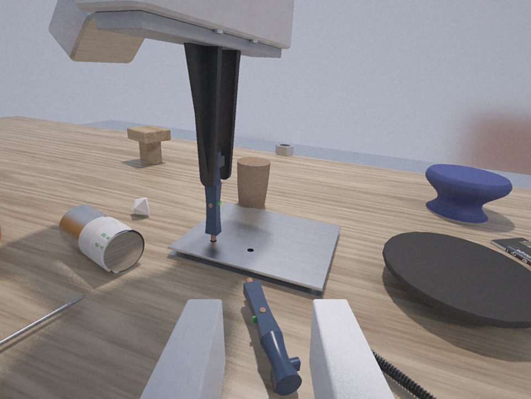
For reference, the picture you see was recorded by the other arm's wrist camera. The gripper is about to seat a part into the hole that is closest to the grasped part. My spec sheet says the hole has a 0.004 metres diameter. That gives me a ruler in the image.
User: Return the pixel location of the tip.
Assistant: [213, 239]

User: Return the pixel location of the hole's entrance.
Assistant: [213, 240]

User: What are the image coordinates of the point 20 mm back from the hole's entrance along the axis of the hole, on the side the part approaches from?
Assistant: [213, 213]

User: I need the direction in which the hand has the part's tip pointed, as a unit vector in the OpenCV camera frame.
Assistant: [-0.06, 0.93, 0.37]

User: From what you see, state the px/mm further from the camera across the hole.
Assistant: 0.8

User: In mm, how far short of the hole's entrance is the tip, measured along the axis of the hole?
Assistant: 1 mm

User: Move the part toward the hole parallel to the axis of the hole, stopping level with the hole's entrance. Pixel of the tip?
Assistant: [213, 240]

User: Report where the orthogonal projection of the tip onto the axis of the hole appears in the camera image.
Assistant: [213, 239]
